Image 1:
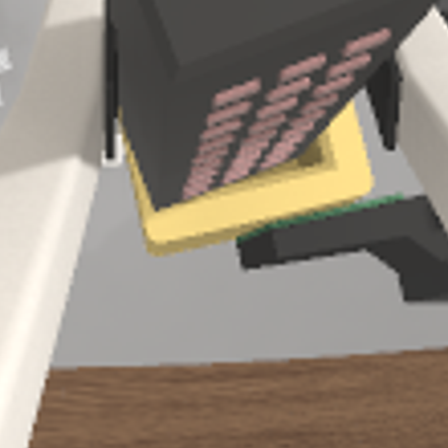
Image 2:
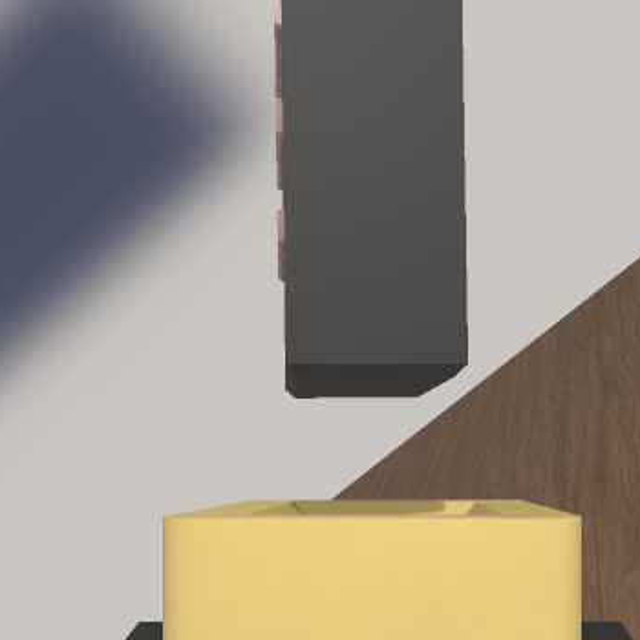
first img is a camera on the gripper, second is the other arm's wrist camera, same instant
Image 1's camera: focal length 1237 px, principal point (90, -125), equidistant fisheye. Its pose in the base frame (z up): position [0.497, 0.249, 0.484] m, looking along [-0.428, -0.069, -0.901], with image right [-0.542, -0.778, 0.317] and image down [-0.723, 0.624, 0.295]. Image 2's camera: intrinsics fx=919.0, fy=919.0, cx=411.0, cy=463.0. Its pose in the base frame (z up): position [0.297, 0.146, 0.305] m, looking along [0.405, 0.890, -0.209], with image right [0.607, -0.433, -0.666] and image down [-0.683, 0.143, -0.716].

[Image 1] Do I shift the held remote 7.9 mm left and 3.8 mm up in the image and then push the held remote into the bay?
No. That move goes the wrong way. Turn the held remote 8.0° clockwise, as seen from its rear end. Move the held remote 7.9 mm right and 3.8 mm up in the image. Then guide it straight in.

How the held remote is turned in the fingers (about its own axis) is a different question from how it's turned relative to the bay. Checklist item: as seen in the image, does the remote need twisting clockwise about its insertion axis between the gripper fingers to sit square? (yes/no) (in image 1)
Yes
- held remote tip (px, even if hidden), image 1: (209, 140)
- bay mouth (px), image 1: (243, 133)
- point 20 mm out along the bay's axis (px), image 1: (251, 115)
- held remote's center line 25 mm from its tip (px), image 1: (217, 119)
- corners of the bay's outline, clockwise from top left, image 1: (161, 103), (303, 71), (326, 161), (181, 195)
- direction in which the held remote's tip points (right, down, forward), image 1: [0.04, 0.36, 0.93]
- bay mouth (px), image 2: (380, 506)
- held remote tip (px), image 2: (365, 388)
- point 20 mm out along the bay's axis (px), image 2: (380, 329)
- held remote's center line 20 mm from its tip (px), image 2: (363, 225)
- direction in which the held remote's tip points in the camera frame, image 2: [0.02, 1.00, -0.01]
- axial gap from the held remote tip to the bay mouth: 14.1 mm
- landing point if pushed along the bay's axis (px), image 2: (365, 504)
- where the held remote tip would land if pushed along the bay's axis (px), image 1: (206, 151)

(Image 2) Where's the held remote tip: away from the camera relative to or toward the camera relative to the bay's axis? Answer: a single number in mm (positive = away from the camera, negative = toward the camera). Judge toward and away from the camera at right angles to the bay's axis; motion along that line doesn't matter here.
+8.6

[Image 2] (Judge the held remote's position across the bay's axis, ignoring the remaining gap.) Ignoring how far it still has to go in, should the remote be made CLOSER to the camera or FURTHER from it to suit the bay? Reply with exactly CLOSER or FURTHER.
CLOSER
